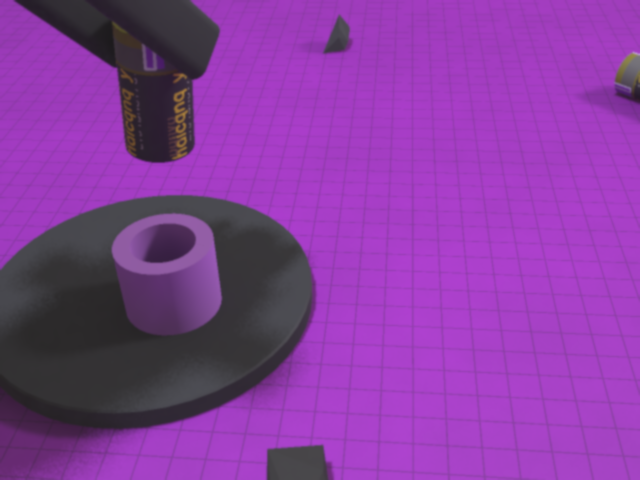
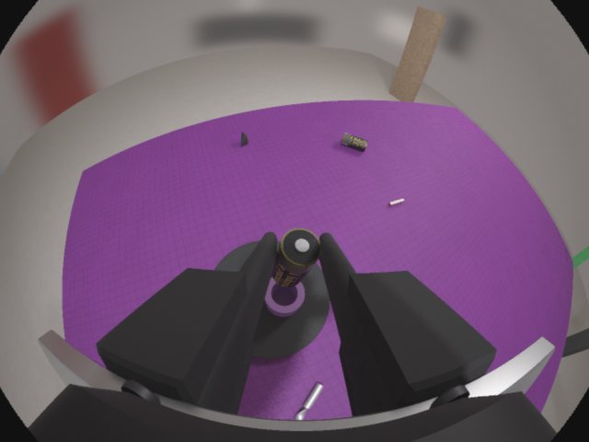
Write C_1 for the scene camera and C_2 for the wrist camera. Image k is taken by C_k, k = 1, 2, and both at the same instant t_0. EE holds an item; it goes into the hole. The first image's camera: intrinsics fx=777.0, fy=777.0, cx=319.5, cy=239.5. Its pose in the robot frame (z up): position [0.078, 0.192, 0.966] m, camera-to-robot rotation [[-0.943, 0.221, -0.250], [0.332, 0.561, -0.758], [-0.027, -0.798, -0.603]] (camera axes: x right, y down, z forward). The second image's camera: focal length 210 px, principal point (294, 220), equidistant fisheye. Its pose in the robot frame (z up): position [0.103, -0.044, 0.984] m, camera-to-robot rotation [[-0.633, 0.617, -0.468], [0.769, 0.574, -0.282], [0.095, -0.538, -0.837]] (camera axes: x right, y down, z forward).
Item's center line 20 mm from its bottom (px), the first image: (157, 97)
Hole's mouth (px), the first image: (163, 242)
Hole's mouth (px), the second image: (284, 293)
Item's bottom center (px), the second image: (287, 272)
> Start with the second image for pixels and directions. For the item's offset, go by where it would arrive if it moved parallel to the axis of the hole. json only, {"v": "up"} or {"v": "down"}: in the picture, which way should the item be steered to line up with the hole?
{"v": "down"}
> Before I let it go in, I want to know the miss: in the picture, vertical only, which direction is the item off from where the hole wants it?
Up
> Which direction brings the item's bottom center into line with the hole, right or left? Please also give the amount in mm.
0.1 mm left
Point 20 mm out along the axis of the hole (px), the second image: (285, 288)
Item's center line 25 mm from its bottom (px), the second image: (293, 261)
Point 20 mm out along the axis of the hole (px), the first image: (155, 201)
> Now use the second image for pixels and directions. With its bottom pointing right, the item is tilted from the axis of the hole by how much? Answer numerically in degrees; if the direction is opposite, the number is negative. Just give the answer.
-6
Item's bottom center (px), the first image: (160, 144)
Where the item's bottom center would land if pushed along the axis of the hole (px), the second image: (284, 285)
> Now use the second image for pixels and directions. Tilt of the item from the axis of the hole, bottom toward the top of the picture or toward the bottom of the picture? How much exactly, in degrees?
0°
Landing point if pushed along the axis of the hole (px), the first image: (175, 232)
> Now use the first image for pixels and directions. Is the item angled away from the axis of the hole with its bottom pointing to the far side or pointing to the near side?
Far side
